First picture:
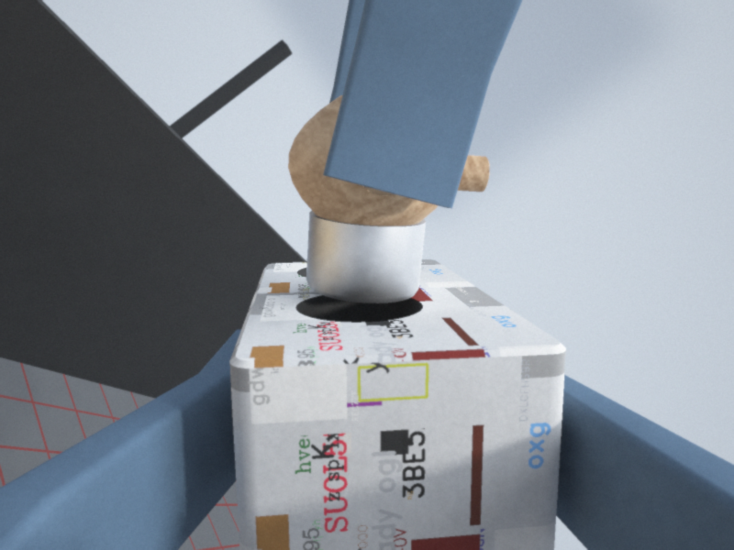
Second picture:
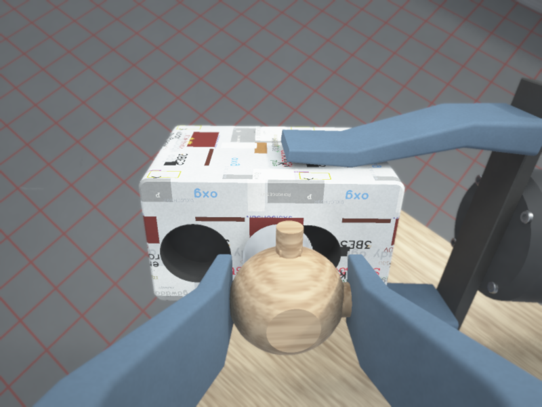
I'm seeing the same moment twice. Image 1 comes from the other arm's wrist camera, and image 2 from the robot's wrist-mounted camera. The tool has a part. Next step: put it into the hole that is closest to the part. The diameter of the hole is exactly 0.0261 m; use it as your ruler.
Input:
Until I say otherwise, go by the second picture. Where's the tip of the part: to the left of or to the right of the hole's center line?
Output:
left
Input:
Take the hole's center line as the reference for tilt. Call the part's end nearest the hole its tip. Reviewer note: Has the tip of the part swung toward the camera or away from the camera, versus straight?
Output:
The tip has swung 4° away from the camera.
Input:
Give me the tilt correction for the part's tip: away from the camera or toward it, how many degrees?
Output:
Toward the camera, 4°
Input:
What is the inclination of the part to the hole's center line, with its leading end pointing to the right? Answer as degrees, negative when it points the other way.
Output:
-5
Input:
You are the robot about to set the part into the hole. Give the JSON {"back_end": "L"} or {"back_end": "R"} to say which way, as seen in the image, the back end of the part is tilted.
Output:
{"back_end": "R"}
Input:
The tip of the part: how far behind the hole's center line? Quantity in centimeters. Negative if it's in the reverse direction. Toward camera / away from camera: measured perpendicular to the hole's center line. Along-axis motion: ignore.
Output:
-0.31
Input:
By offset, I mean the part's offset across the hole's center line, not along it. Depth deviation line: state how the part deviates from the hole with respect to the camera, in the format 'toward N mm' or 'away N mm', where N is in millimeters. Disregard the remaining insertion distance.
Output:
toward 3.1 mm
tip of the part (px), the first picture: (362, 286)
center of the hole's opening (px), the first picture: (359, 305)
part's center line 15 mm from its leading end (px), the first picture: (367, 220)
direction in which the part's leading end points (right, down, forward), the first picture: [-0.07, 0.97, 0.25]
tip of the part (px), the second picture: (277, 253)
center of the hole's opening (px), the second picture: (305, 255)
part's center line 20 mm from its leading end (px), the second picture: (284, 286)
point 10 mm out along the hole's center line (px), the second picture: (308, 272)
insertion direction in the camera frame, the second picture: [-0.01, -0.46, 0.89]
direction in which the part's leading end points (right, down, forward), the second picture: [-0.09, -0.40, 0.91]
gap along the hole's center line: 0.18 cm
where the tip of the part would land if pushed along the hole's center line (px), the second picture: (277, 251)
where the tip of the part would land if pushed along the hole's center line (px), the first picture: (362, 294)
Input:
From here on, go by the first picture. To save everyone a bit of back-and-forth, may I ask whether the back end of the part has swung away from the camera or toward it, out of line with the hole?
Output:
Toward
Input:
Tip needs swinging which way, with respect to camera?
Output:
Toward the camera.
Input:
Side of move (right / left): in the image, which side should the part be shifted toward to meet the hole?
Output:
Left
